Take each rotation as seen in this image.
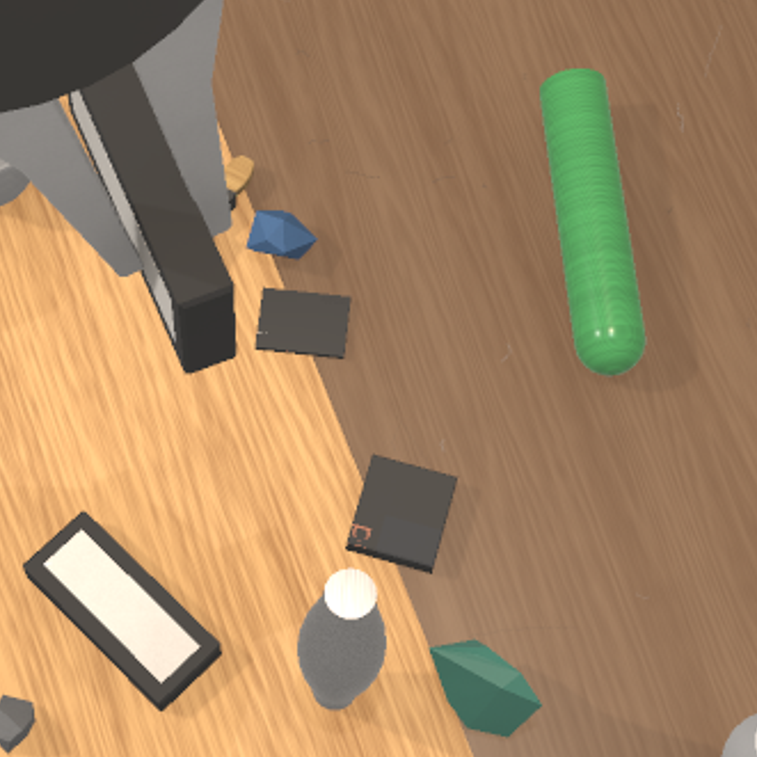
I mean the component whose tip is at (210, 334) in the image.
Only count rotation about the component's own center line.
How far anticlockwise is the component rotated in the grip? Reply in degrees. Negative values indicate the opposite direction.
-10
